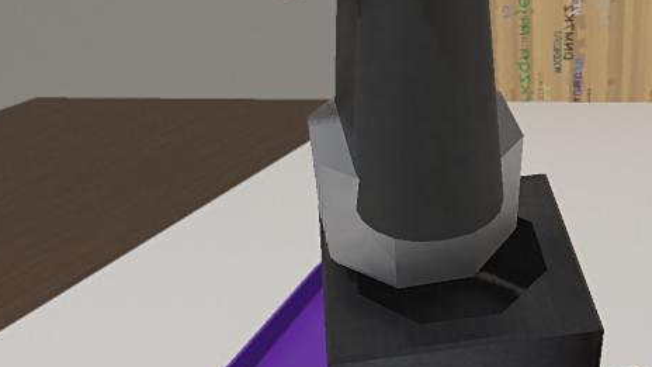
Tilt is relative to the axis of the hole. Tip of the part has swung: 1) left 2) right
1
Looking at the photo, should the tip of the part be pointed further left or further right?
It should be pointed further right.
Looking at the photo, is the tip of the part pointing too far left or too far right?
It's pointing too far left.
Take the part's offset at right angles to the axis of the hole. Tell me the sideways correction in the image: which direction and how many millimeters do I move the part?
Right, 2.6 mm
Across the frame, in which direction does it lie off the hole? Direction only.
left
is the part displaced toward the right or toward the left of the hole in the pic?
toward the left
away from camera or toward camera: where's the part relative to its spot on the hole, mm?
away from camera, 2.1 mm
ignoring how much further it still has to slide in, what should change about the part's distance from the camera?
make it closer
